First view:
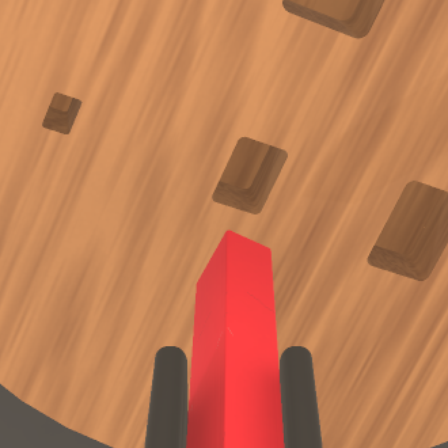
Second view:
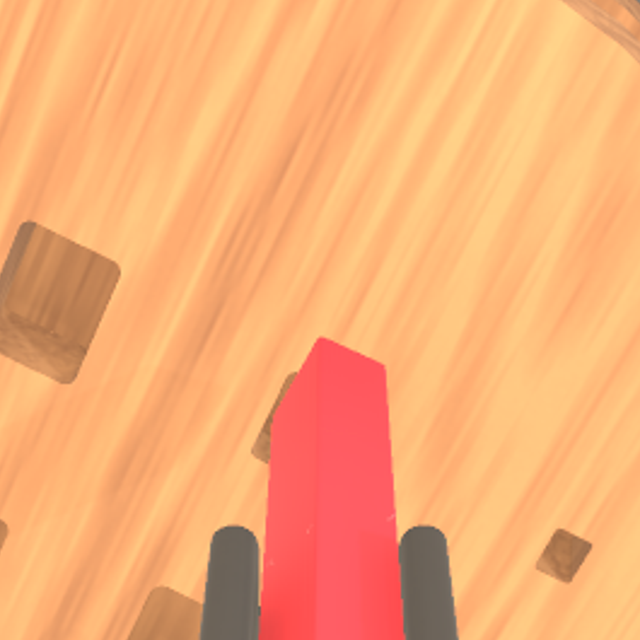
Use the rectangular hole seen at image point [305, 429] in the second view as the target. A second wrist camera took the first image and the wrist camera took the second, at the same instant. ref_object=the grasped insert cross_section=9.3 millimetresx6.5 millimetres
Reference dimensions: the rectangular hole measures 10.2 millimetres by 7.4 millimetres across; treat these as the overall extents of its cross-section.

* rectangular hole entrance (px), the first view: (249, 176)
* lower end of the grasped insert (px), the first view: (233, 267)
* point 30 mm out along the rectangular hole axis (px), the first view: (301, 297)
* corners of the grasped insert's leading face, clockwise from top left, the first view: (227, 229), (272, 249), (239, 305), (195, 285)
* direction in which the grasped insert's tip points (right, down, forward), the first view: [0.00, -0.36, 0.93]
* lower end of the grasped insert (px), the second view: (328, 393)
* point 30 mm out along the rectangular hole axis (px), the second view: (231, 623)
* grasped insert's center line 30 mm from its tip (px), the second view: (328, 611)
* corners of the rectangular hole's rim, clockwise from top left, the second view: (290, 369), (363, 404), (318, 489), (248, 454)
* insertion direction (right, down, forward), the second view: [0.17, -0.33, 0.93]
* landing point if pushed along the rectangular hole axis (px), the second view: (345, 349)
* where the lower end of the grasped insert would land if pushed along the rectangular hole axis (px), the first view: (222, 234)
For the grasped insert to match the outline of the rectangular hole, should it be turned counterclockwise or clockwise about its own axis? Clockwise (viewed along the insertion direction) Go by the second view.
counterclockwise
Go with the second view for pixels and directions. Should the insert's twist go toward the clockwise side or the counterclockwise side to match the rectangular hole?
counterclockwise
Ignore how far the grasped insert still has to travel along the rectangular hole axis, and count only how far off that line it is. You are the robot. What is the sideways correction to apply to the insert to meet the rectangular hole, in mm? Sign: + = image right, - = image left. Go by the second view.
-0.8 mm
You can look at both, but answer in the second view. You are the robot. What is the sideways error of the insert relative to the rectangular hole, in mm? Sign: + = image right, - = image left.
+0.8 mm
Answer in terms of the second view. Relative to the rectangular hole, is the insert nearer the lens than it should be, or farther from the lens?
Nearer
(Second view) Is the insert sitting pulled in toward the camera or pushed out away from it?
Pulled in toward the camera, 9.4 mm.
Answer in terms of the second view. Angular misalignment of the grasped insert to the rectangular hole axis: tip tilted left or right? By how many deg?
left, 10°
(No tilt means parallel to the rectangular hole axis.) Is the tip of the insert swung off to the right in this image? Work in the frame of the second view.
No.
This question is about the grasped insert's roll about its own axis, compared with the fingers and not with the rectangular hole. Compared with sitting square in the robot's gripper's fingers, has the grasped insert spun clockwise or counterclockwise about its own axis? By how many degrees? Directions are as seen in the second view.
clockwise, 27°
